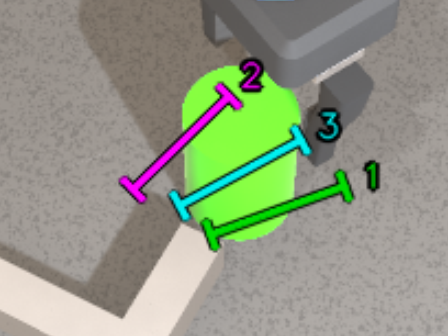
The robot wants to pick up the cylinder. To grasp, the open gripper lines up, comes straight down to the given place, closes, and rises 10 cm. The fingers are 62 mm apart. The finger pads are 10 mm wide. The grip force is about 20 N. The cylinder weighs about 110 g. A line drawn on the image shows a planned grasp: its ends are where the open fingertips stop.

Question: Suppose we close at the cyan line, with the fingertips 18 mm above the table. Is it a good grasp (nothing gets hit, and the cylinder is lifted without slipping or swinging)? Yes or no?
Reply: Yes
